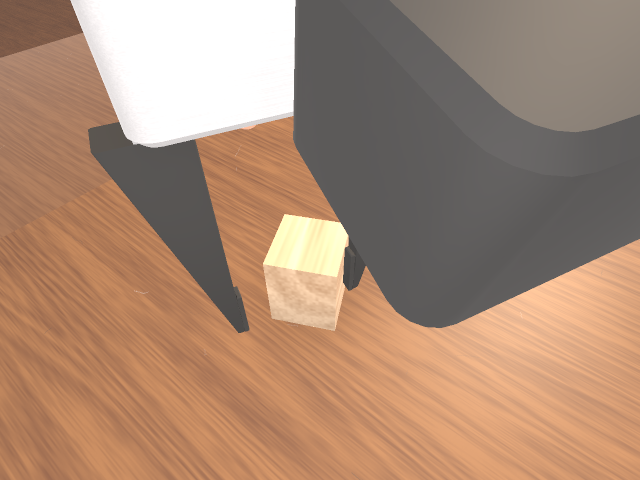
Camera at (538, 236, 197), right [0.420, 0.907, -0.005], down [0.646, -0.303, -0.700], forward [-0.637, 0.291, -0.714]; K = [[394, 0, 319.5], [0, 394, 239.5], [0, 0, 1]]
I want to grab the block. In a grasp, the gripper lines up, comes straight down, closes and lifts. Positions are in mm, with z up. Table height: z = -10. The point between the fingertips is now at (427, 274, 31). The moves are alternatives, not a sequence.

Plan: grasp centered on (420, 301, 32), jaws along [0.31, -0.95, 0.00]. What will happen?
A finger catches its edge, and pushes it aside.

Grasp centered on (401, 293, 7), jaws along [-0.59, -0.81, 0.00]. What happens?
It's held firmly, and lifts cleanly.

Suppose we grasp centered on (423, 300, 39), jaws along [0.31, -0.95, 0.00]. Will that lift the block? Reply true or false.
false
